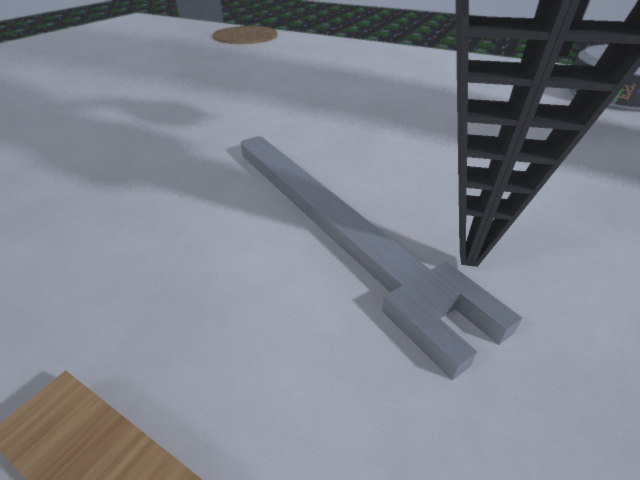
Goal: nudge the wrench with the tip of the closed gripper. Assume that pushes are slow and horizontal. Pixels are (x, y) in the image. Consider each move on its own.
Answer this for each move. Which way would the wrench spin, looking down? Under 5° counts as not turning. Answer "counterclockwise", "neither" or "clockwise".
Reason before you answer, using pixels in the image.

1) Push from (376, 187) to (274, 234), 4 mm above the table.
Center of mass: (343, 224)
Looking along the push, its line passes 16 mm right of the center of mass.
Pushing on the right turns it counterclockwise.
Answer: counterclockwise

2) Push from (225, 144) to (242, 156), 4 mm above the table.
Center of mass: (343, 224)
Looking along the push, its line passes 2 mm right of the center of mass.
That leaves almost no lever to turn it.
Answer: neither

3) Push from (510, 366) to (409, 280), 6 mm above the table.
Center of mass: (343, 224)
The line of the push goes through the center of mass.
That leaves almost no lever to turn it.
Answer: neither

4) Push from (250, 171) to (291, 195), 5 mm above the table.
Center of mass: (343, 224)
Looking along the push, its line passes 1 mm right of the center of mass.
That leaves almost no lever to turn it.
Answer: neither

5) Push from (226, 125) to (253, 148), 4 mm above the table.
Center of mass: (343, 224)
The line of the push goes through the center of mass.
That leaves almost no lever to turn it.
Answer: neither
